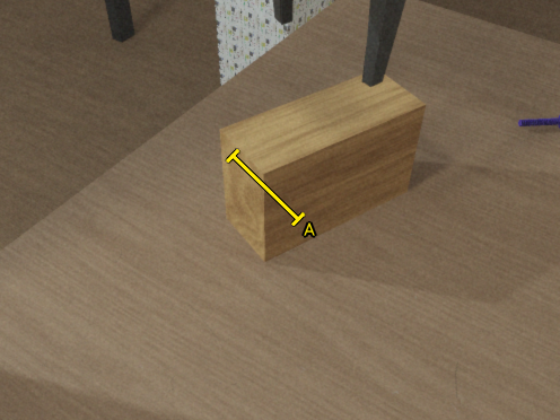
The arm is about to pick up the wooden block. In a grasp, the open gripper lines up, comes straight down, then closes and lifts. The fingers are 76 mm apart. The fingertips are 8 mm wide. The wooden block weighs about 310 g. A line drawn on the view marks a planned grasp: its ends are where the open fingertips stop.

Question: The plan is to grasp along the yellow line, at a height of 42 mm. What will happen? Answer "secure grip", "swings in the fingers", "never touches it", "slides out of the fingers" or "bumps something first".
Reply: secure grip
